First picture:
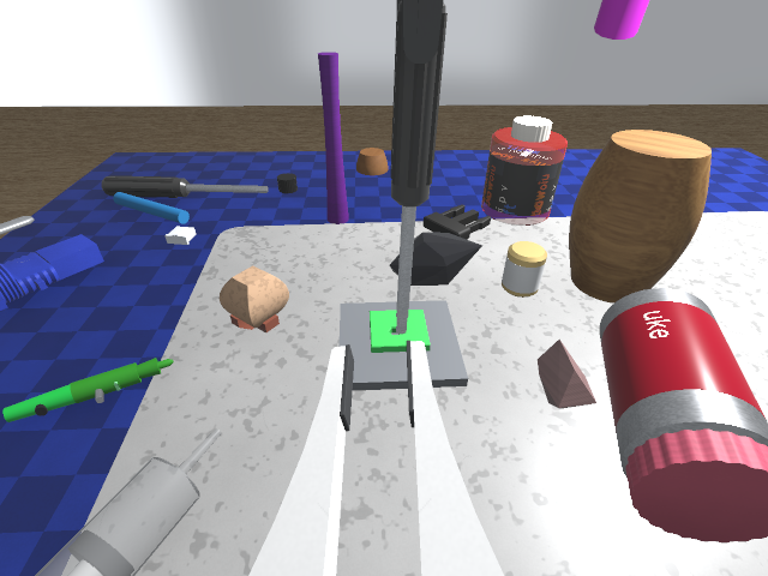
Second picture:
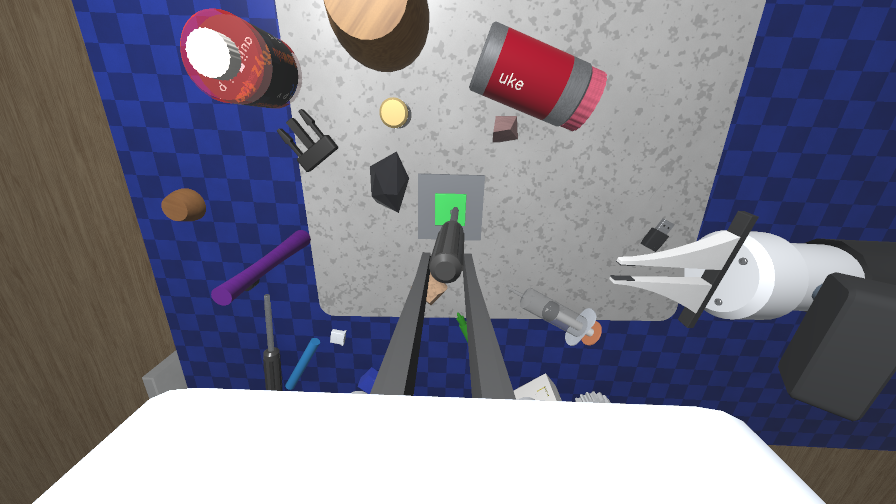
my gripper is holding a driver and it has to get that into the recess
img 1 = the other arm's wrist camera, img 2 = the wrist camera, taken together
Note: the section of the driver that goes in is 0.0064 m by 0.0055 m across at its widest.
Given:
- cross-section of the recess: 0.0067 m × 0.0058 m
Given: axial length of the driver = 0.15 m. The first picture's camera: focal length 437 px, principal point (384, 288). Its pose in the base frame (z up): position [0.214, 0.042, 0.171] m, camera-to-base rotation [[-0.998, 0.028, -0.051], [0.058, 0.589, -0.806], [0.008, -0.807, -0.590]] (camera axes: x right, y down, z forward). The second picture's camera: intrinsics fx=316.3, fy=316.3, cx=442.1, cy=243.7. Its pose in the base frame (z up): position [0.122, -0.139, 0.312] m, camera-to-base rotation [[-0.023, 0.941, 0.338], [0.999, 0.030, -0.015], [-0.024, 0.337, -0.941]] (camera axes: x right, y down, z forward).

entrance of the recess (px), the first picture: (395, 330)
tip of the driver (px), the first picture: (401, 331)
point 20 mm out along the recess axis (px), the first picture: (396, 301)
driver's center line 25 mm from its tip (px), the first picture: (403, 292)
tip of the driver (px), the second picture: (455, 209)
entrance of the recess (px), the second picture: (453, 212)
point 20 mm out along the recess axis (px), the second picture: (453, 217)
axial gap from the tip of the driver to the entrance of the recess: 1.3 mm
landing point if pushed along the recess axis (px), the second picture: (455, 209)
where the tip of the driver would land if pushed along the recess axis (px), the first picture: (401, 332)
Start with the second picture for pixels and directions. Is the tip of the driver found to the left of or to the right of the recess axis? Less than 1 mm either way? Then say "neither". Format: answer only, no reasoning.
right
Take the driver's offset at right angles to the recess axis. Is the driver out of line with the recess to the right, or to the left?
right
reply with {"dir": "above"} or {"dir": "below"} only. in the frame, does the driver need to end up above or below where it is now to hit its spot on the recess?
{"dir": "below"}
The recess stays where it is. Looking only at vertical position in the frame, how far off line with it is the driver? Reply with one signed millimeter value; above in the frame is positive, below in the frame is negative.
+3.1 mm
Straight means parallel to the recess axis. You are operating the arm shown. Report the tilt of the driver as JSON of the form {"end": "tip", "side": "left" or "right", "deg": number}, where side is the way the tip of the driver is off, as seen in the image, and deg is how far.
{"end": "tip", "side": "right", "deg": 3}
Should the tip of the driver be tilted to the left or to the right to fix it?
The tip should be tilted to the left.
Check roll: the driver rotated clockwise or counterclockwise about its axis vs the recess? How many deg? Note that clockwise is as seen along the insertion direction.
Hard to tell from this view: probably between 7 degrees clockwise and 28 degrees counterclockwise. I'd look again from closer, or from another side.
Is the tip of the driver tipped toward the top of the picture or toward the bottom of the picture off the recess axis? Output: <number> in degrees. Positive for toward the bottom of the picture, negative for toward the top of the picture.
1
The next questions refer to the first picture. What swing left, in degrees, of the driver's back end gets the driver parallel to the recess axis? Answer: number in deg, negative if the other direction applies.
1
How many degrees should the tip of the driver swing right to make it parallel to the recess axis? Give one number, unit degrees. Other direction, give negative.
1
